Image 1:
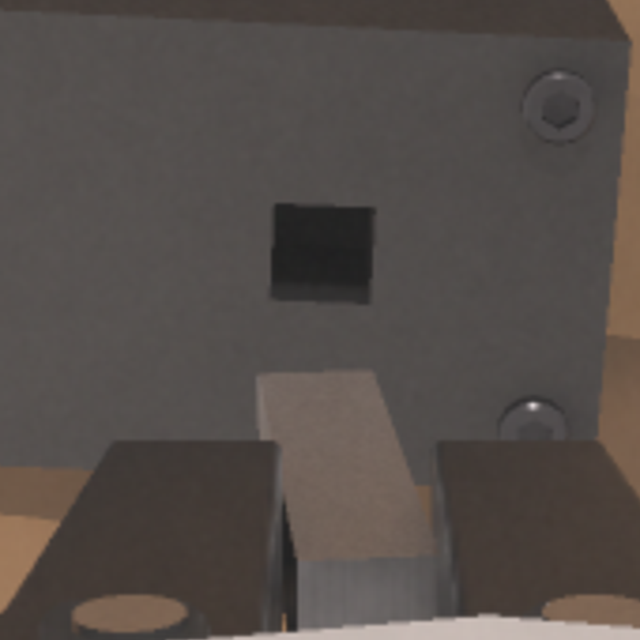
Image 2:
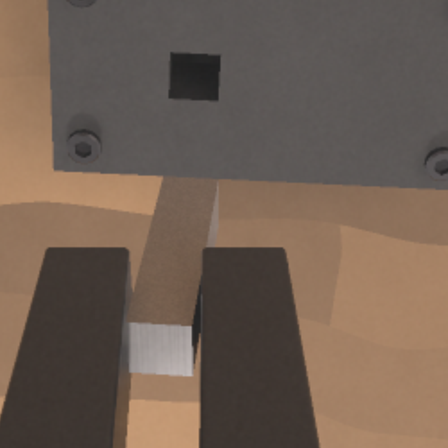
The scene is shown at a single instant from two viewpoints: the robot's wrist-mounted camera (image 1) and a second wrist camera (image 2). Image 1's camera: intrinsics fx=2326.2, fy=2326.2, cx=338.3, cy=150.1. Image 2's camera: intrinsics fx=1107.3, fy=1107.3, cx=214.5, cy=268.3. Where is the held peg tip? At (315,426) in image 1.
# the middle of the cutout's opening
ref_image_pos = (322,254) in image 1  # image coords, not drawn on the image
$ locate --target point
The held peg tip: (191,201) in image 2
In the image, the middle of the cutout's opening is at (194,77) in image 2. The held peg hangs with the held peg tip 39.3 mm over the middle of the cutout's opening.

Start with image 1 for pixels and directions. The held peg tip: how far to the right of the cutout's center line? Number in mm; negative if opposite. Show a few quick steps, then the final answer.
Leading end at (315,426), cutout at (322,254)
Gap along the axis ≈ 39.3 mm
Pushed straight in, it lands at (317,246)
Its miss has a component of 4.8 px to the left
Scale that way ≈ 12.15 px/mm
Offset = 4.8 / 12.15 = 0.4 mm
So: -0.4
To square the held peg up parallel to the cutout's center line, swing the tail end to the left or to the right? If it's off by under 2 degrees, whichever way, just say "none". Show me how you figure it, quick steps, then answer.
Leading end at (315,426)
30 mm back along its center line: (366,614)
If it were straight, that would be at (313,637)
The difference has a component of 52.1 px to the right
At about 18.7 px/mm, that's 52.1 / 18.7 = 2.8 mm
Its tail end leans asin(2.8 / 30) = 5° that way, so its leading end points to the left
So: Left
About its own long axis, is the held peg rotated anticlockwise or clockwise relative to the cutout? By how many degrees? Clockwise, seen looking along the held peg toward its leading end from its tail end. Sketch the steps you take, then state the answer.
Across its leading end, its midline runs from (258,428) to (372,424)
Matched to the cutout, that would run from (258,425) to (372,427)
So it's rolled about 3° anticlockwise
So: Anticlockwise, 3 degrees
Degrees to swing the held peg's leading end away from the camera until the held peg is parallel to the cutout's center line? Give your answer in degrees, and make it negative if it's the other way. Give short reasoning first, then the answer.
If it were straight, the held peg would be seen about 22° from end-on
It's seen about 20° from end-on
Its tail end leans 22 - 20 = 2° nearer to the camera, so its leading end points further from the camera
So: -2
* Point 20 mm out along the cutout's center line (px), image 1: (322,336)
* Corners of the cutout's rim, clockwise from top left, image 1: (273,203), (375,208), (370,304), (269,299)
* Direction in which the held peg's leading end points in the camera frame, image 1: [-0.10, -0.22, 0.97]
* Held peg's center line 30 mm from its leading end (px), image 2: (161,342)
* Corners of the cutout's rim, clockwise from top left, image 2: (170,52), (220,54), (218,101), (168,98)
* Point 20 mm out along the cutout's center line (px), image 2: (191,132)
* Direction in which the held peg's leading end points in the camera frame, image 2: [0.10, -0.59, 0.80]
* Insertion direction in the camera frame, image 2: [0.01, -0.56, 0.83]
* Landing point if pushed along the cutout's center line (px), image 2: (196,80)
